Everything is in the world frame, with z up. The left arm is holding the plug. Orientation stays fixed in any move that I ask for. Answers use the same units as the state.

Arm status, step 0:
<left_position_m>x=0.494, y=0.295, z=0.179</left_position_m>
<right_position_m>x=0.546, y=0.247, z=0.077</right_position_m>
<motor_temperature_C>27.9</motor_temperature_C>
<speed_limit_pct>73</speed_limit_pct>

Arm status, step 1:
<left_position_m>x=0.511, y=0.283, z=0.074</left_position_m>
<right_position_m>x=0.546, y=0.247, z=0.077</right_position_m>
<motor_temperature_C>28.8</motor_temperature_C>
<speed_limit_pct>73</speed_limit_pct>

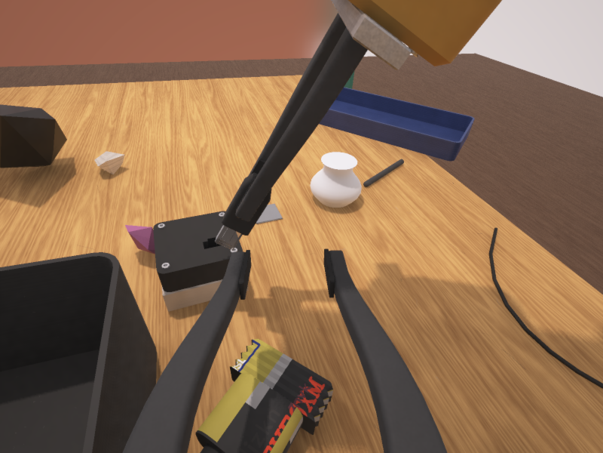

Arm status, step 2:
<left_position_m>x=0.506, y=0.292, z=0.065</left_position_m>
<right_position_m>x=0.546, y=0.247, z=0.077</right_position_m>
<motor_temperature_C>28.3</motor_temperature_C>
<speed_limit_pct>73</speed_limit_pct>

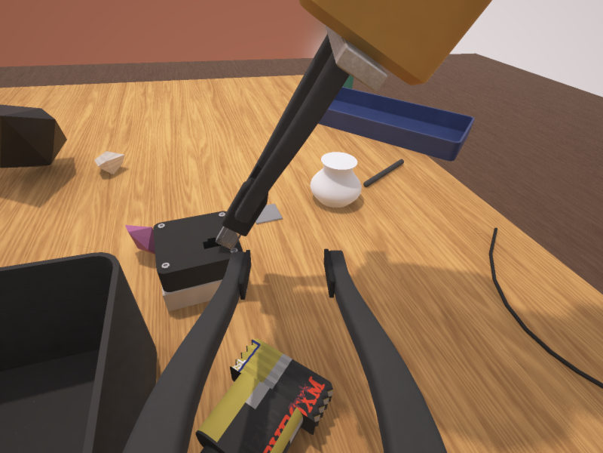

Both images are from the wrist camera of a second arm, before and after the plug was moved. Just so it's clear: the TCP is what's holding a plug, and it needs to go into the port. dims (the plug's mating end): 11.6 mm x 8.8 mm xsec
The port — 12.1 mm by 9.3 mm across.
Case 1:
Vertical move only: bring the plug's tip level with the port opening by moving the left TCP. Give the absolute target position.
x=0.506, y=0.292, z=0.061
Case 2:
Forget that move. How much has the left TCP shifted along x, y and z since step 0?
x=0.012, y=-0.003, z=-0.114
